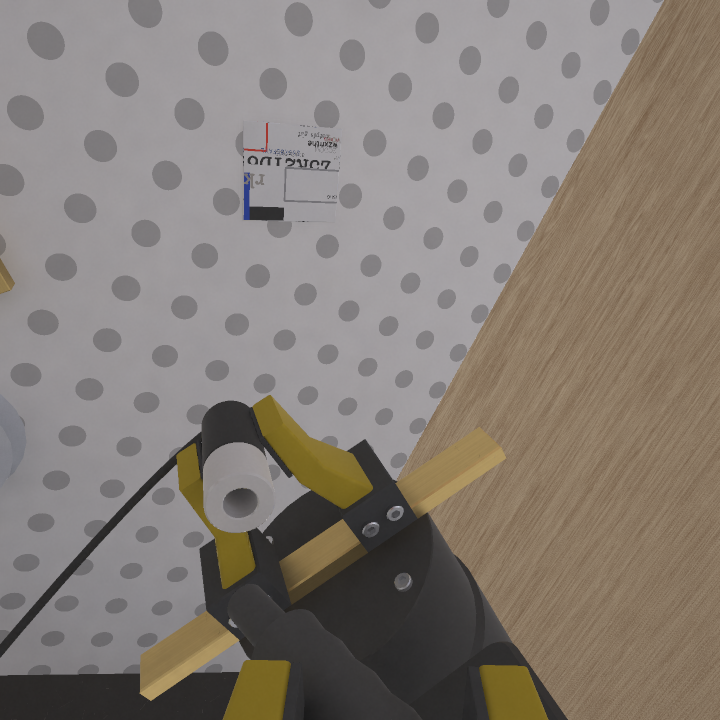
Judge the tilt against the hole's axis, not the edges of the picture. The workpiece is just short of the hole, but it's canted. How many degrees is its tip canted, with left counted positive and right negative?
+24.0°
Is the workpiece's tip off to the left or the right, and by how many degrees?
The left, 24.0°
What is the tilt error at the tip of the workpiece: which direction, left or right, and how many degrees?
Left, 24.0°
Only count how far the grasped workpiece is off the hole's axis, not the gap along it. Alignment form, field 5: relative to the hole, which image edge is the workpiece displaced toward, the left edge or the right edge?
Left edge
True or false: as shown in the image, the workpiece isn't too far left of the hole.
False
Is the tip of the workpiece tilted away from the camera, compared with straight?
Yes
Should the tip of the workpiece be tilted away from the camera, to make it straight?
No
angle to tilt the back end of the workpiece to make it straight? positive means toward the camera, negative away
-3.6°
